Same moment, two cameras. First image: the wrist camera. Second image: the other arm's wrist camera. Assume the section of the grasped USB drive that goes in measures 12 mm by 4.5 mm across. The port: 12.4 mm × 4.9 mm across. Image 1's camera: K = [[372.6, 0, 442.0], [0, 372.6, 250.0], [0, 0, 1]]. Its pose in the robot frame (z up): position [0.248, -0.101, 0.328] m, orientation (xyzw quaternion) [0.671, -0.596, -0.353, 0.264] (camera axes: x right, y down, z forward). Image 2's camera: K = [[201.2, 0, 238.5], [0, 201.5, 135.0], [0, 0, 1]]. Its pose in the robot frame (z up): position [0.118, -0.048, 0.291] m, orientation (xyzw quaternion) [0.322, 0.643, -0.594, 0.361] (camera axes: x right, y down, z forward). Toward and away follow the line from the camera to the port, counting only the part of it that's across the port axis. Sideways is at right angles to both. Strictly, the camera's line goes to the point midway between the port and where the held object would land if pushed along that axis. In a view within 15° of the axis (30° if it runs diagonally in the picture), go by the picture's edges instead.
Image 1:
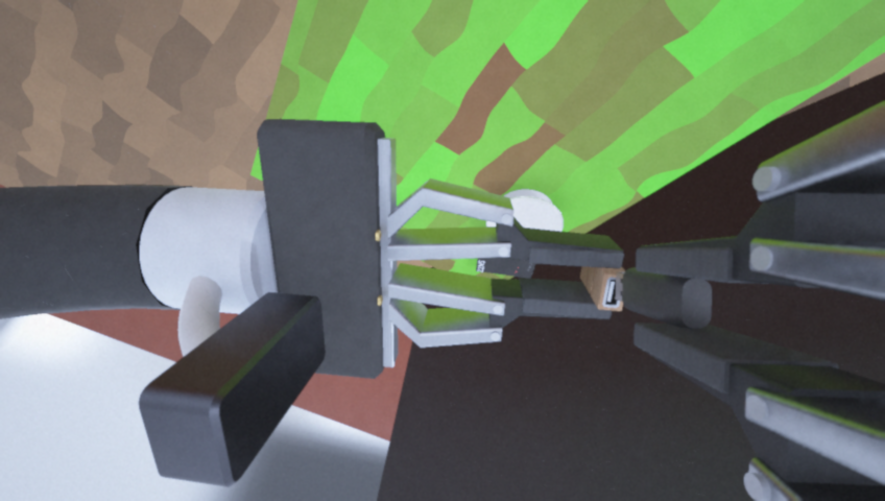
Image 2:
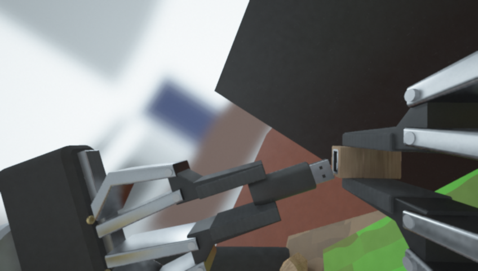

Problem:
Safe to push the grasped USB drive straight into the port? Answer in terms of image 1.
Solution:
No. Tilt the grasped USB drive's rear end 16 degrees left and 13 degrees farther from the camera, pivoting on its tip. Twist it 2 degrees clockwise, as seen from its rear end. Move the grasped USB drive 4.2 mm left and 2.3 mm farther from the camera. Then push it straight in.
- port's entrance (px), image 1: (613, 292)
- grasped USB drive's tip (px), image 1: (620, 285)
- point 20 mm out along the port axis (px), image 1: (629, 315)
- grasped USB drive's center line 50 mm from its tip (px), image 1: (695, 303)
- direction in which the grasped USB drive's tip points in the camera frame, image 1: [0.03, -0.01, 1.00]
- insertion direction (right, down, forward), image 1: [0.11, -0.34, 0.93]
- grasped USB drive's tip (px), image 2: (330, 168)
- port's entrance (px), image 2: (335, 161)
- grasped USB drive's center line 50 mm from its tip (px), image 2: (252, 193)
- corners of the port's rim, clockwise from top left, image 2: (333, 150), (337, 151), (337, 172), (333, 171)
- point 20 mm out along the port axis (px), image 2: (301, 160)
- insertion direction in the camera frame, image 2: [1.00, 0.01, -0.01]
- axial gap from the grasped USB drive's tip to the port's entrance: 2.2 mm
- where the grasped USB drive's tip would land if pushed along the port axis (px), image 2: (334, 168)
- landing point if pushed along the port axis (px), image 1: (619, 283)

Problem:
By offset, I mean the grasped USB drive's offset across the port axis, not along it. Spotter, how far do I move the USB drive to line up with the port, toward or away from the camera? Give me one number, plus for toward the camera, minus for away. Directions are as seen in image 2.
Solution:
+2.2 mm
